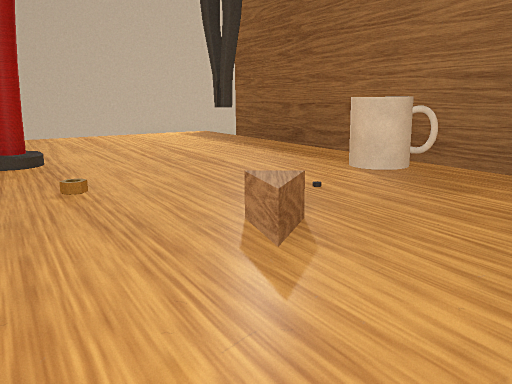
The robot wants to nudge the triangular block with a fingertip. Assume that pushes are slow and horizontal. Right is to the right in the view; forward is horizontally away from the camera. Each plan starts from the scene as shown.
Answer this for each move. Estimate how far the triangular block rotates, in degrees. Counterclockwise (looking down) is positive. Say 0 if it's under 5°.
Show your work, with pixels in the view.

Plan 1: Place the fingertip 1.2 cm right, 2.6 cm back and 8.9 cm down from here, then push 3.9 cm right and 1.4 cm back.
Center of mass: [275, 201]
Path: [238, 222] to [288, 227]
Looking along the push, its line passes 2.5 cm right of the center of mass.
Pushing on the right turns it counterclockwise.
Answer: 30

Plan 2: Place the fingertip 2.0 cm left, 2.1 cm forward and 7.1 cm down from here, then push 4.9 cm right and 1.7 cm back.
Center of mass: [275, 201]
Path: [205, 187] to [260, 191]
Looking along the push, its line passes 0.9 cm left of the center of mass.
Pushing on the left turns it clockwise.
Answer: -20

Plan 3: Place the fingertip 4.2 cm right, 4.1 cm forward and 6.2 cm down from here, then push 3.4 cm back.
Center of mass: [275, 201]
Path: [272, 173] to [274, 180]
Looking along the push, its line passes 0.1 cm right of the center of mass.
That leaves almost no lever to turn it.
Answer: 0
